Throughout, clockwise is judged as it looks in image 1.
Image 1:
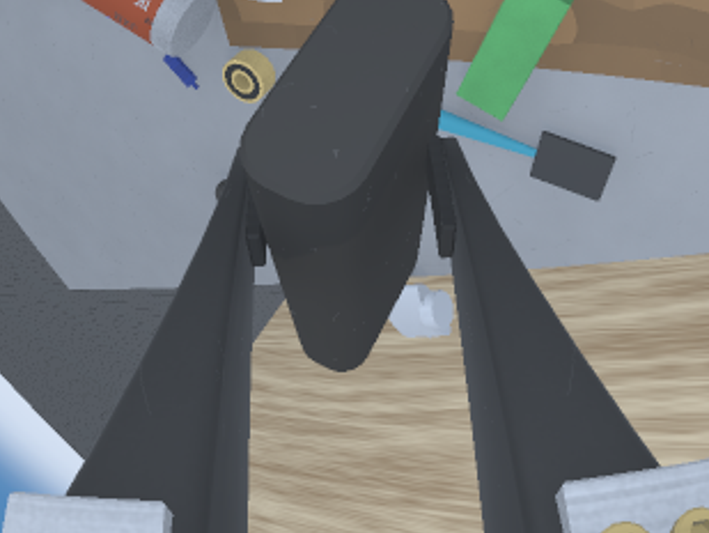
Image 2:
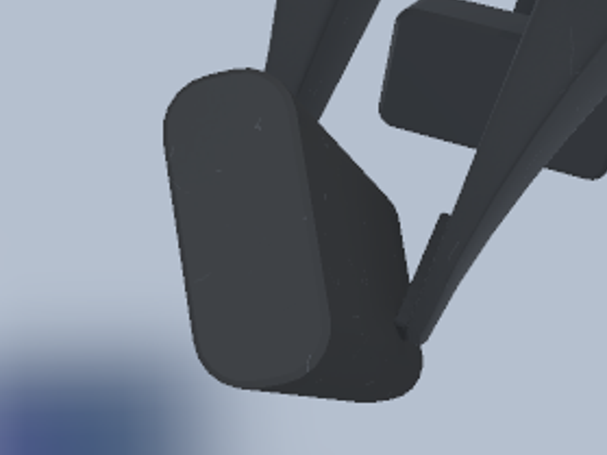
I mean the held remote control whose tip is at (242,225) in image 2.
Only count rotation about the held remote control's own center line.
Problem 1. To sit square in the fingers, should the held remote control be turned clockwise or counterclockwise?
counterclockwise
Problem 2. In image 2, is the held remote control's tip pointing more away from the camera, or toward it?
toward
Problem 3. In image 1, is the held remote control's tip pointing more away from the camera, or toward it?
away
